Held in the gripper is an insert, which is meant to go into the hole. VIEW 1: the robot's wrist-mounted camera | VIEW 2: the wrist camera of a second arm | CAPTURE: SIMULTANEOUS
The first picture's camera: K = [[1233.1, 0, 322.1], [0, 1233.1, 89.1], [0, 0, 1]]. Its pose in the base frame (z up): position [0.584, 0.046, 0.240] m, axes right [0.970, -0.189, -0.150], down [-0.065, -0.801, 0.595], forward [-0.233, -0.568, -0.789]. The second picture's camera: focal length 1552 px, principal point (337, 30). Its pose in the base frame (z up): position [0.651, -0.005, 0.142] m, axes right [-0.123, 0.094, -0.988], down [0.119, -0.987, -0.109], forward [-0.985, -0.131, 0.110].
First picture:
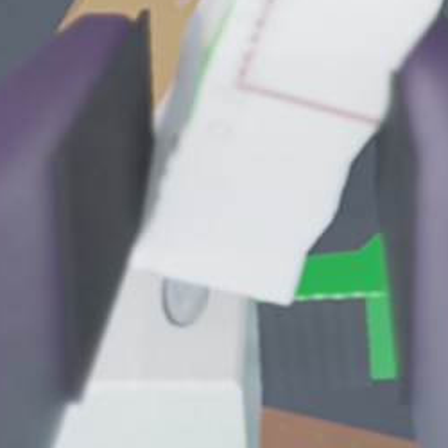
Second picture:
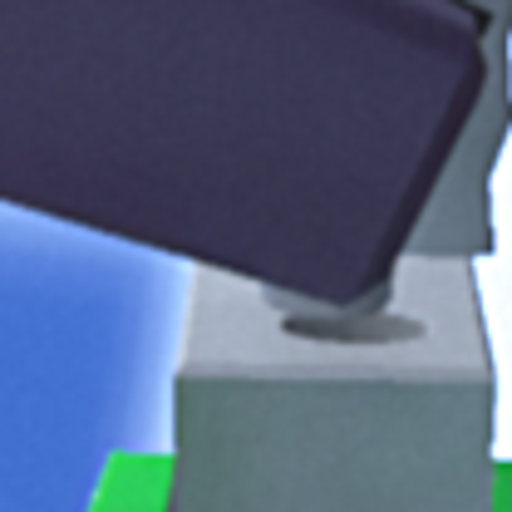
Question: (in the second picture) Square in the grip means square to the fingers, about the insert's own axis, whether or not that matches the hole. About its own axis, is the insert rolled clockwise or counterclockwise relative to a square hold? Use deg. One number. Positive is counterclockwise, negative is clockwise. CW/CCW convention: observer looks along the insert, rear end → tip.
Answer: 0
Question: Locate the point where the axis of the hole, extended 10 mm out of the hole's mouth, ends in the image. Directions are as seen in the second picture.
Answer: (360, 204)
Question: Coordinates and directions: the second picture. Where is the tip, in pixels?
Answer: (327, 300)
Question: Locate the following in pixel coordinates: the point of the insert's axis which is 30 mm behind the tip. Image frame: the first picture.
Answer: (273, 73)
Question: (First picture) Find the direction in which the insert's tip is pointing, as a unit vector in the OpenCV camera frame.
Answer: [-0.33, 0.73, 0.59]
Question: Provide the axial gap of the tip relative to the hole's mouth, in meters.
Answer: 0.0021 m
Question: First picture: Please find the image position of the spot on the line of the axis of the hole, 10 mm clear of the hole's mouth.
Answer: (179, 218)
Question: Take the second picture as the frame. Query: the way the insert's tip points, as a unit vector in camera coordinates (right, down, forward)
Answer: [-0.04, 0.79, 0.62]
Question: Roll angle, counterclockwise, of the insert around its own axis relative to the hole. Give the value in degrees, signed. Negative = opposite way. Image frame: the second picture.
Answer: 0
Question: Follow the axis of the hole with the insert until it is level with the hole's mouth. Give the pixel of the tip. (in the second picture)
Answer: (326, 325)
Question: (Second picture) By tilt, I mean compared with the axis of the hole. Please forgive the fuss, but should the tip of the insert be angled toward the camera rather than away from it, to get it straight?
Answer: Yes
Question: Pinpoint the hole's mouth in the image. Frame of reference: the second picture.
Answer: (356, 325)
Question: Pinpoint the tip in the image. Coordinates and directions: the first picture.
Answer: (184, 287)
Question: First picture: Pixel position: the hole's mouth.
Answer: (186, 284)
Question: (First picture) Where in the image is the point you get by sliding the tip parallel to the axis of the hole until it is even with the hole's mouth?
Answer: (185, 300)
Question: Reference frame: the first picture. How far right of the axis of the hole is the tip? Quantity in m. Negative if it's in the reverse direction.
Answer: -0.0003
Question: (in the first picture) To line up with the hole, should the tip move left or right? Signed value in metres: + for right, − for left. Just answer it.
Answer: 0.0003
